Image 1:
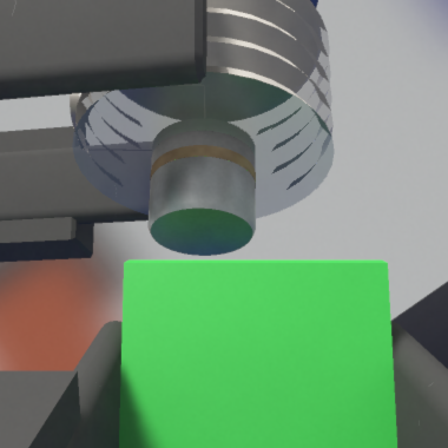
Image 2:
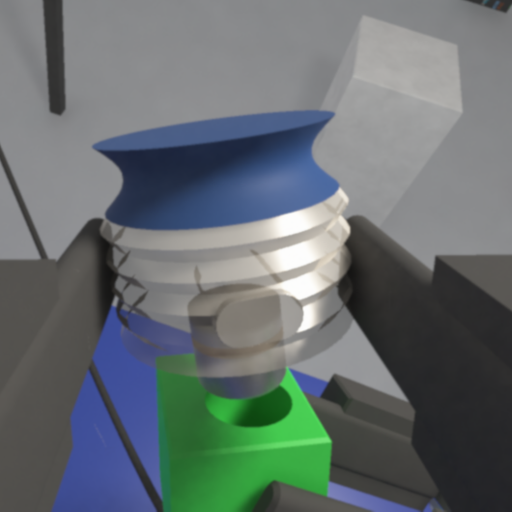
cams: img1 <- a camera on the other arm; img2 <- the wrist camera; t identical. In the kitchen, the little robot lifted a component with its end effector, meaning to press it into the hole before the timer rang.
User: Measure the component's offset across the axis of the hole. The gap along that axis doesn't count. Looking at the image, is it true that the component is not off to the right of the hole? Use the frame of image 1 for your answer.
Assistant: Yes
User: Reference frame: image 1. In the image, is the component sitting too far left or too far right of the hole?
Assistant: Left
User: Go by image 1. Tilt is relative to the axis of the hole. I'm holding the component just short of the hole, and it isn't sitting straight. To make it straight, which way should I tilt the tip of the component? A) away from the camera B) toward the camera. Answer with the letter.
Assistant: A
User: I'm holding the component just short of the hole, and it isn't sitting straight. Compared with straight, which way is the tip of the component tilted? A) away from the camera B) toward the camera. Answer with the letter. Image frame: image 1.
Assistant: B
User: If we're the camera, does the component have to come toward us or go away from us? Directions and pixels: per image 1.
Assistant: toward us
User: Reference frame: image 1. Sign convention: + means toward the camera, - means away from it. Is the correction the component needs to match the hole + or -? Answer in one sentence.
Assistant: The correction is +.
